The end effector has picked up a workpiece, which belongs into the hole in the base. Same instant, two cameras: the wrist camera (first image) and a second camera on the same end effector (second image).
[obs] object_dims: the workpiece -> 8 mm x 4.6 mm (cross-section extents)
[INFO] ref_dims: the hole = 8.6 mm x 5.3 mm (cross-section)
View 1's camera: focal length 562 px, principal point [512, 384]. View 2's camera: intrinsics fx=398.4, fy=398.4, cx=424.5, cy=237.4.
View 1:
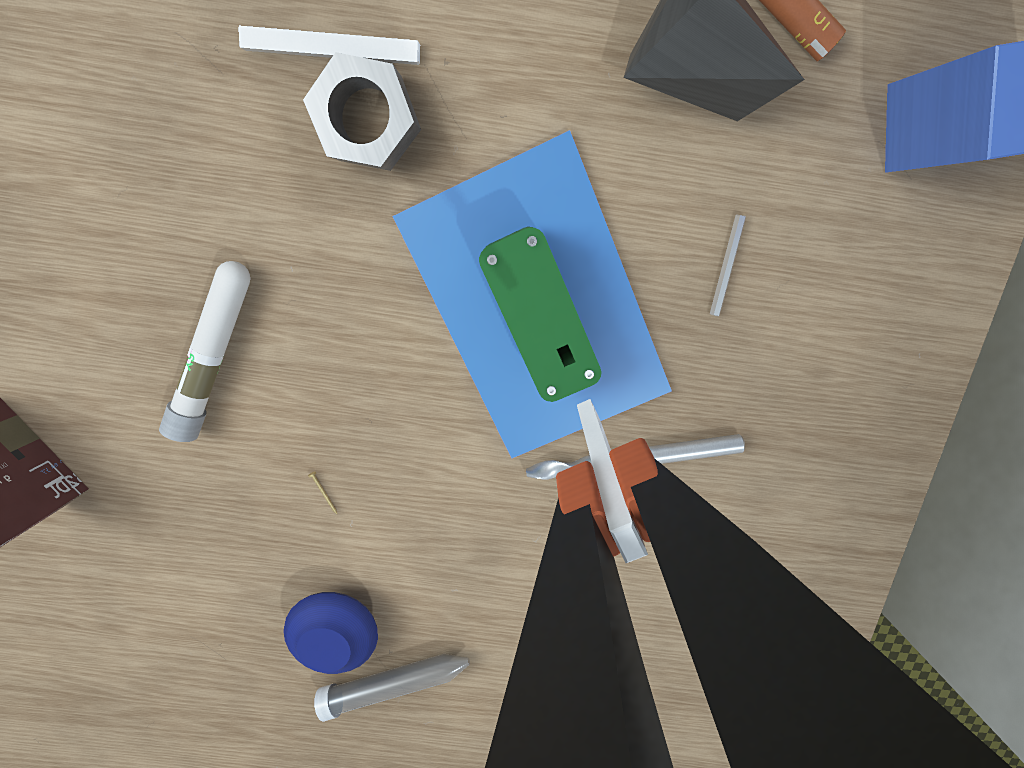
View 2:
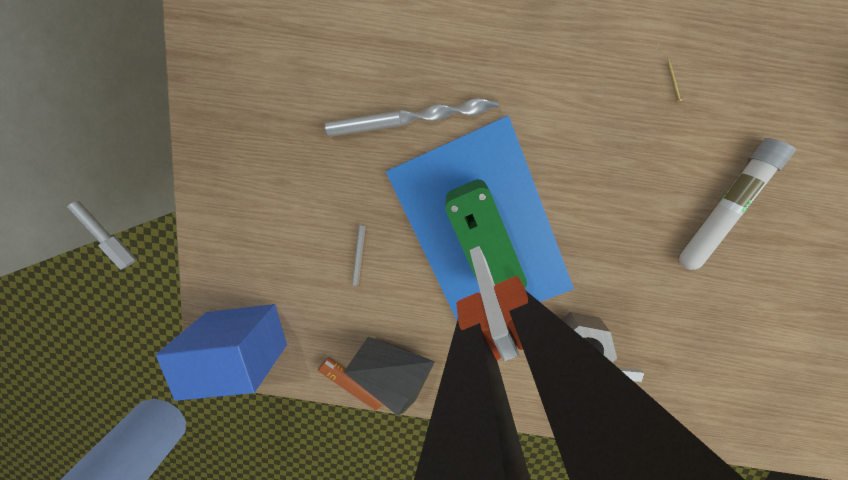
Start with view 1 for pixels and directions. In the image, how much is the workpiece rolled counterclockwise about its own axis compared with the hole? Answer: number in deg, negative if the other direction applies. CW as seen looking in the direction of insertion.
2
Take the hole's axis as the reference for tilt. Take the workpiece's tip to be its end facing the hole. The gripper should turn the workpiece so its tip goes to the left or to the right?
So the tip goes to the left.
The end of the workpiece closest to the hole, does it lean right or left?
It leans right.
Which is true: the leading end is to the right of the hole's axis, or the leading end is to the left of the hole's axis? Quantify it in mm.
1 mm right
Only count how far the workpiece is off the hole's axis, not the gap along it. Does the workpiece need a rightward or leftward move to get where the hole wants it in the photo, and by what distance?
Leftward, 1 mm
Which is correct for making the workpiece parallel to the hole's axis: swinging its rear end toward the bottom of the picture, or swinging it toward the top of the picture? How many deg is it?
1 degree up
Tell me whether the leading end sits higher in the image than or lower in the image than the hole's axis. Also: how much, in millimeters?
3 mm lower
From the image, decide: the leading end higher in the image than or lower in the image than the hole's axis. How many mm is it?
3 mm lower
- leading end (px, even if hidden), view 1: [588, 412]
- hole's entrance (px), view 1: [566, 355]
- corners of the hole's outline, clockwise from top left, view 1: [556, 349], [567, 344], [575, 362], [564, 367]
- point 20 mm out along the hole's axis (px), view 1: [571, 367]
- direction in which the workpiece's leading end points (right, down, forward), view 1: [0.02, -0.29, 0.96]
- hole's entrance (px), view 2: [471, 221]
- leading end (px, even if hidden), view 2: [477, 255]
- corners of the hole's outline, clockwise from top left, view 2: [464, 217], [472, 213], [477, 226], [469, 229]
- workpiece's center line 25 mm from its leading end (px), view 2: [484, 277]
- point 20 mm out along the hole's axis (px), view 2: [473, 231]
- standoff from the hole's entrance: 66 mm
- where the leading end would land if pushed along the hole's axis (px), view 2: [469, 217]
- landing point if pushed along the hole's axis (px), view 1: [567, 361]
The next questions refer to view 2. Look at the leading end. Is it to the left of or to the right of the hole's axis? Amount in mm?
0 mm
